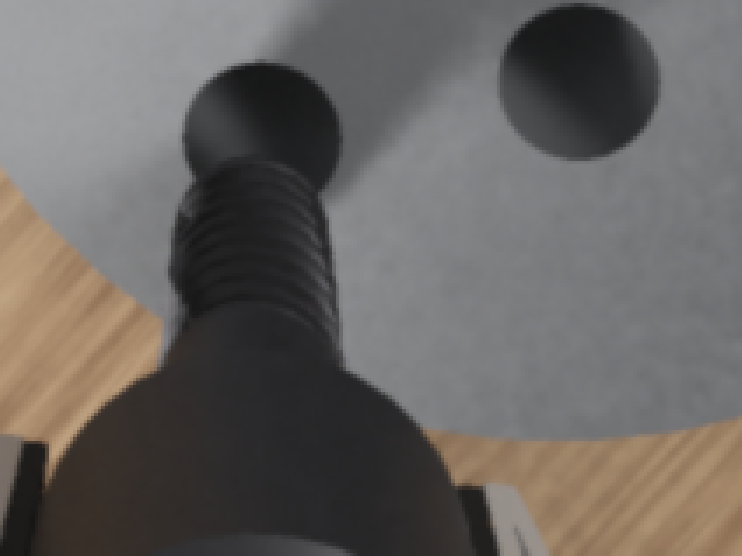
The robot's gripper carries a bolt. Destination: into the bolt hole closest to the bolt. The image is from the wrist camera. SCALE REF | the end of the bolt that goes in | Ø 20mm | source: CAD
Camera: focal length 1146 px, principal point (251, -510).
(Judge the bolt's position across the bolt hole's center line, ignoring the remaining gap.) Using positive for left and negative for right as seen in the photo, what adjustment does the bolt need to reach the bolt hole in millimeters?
-1.0 mm

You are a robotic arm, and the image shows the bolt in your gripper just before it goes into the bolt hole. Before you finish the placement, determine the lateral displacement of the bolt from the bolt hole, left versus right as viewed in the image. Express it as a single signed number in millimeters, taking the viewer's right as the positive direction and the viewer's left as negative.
-1.0 mm

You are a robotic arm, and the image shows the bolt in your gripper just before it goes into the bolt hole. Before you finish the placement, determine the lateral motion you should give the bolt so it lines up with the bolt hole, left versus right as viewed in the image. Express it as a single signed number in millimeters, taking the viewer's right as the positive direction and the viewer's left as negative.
+1.0 mm

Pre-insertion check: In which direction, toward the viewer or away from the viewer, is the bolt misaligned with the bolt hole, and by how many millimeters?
Away from the viewer, 6.4 mm

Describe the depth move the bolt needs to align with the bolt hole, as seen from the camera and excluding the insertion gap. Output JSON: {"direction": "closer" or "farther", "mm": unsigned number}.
{"direction": "closer", "mm": 6.4}

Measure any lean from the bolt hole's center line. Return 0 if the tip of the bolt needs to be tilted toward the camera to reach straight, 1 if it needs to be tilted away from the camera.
0
